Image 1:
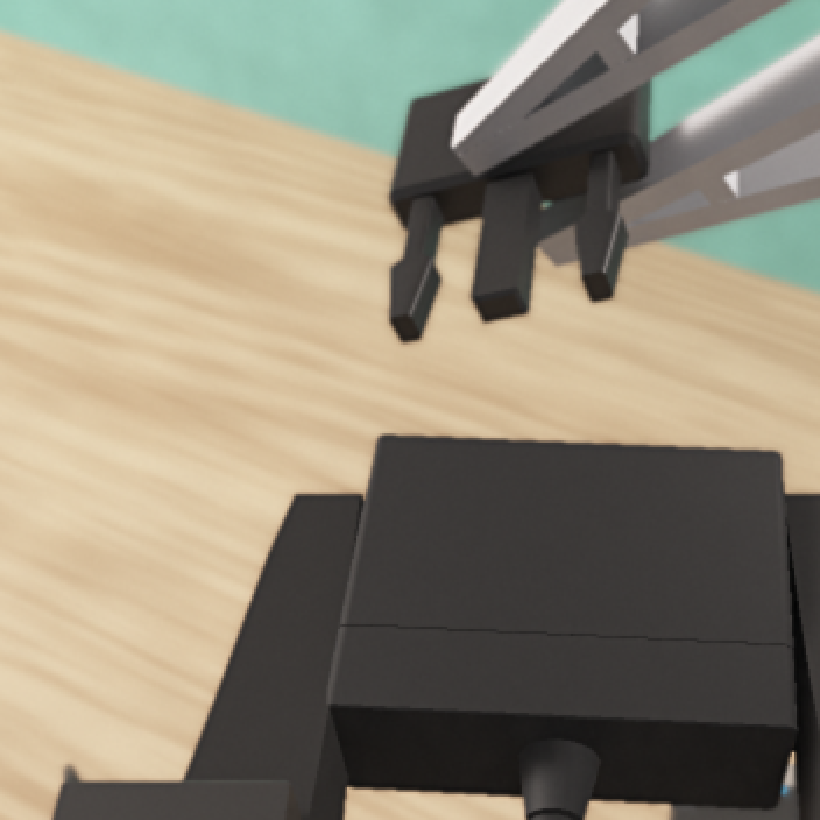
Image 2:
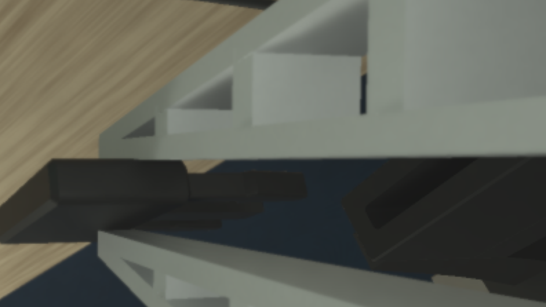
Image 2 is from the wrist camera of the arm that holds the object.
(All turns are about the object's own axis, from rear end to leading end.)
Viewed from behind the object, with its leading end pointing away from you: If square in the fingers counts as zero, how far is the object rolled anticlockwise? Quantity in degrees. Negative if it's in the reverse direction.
+18
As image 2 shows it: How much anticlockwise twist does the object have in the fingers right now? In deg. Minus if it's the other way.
+18
